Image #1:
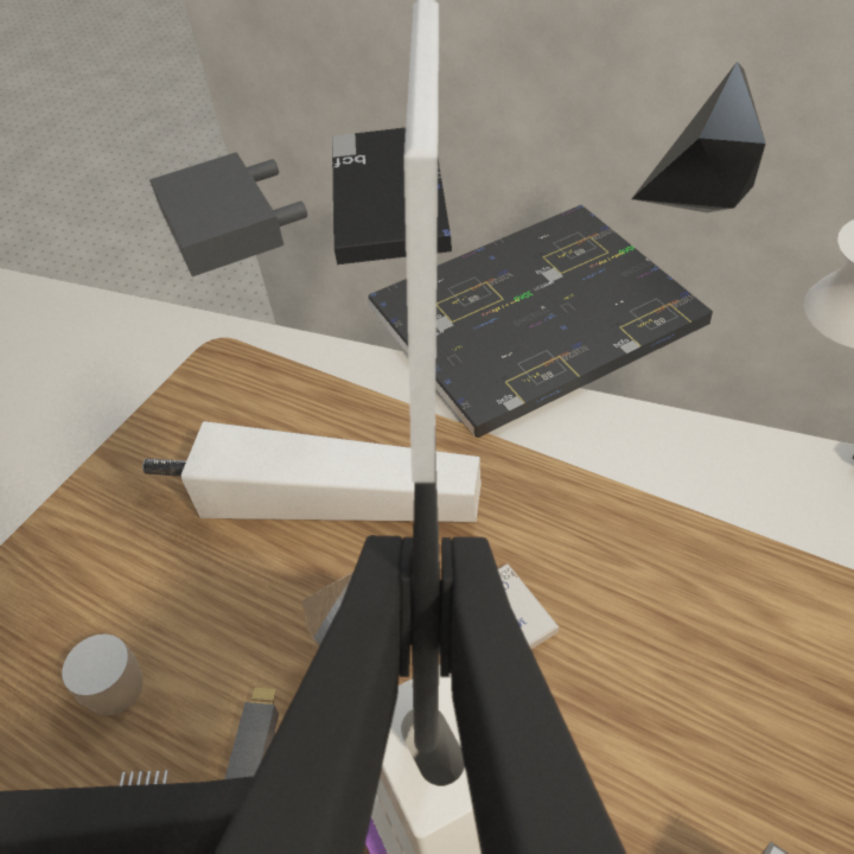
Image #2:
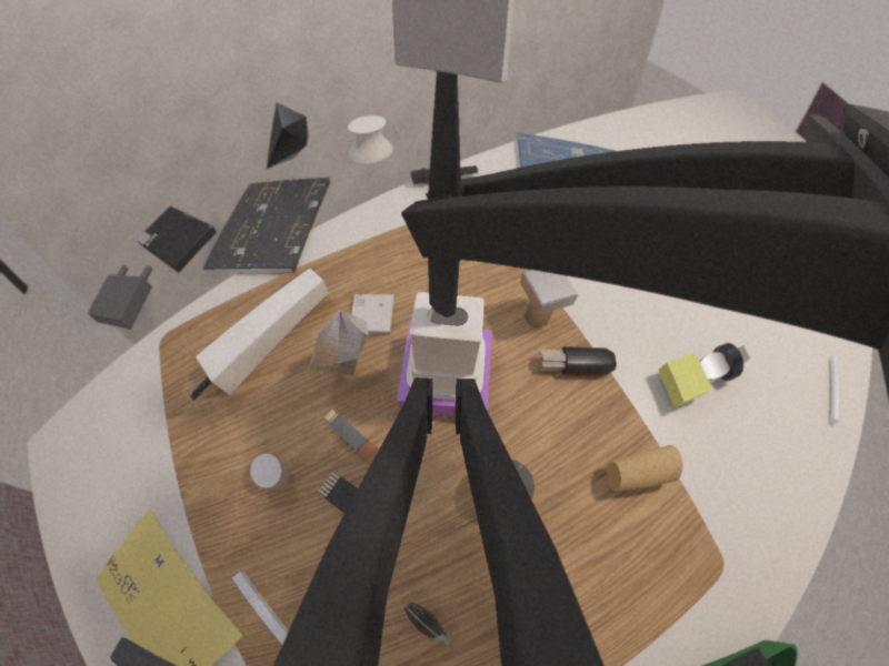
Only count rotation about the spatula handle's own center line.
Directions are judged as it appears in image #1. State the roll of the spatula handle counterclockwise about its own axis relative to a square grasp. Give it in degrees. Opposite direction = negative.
0
